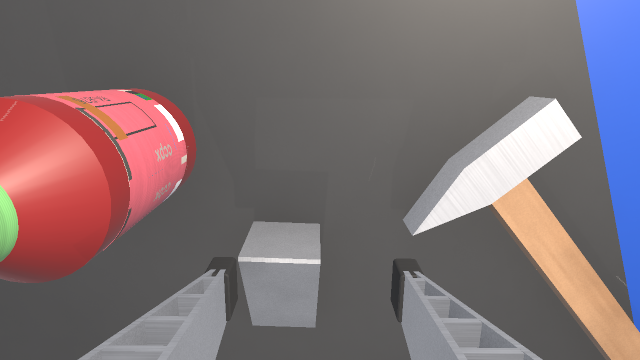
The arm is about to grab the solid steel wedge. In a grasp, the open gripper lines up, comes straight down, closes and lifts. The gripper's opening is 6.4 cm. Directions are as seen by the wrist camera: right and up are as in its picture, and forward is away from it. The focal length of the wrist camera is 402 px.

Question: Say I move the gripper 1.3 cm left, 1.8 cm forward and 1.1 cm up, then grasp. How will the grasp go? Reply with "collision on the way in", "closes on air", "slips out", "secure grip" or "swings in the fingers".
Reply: secure grip

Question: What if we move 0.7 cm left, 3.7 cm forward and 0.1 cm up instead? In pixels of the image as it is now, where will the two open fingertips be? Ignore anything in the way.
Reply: (239, 258) and (365, 260)

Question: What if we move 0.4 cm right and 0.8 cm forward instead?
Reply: (250, 274) and (398, 276)

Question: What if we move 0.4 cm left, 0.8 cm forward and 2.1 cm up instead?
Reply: (231, 227) and (378, 228)

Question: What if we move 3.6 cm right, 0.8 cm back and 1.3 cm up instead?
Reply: (323, 251) and (485, 253)
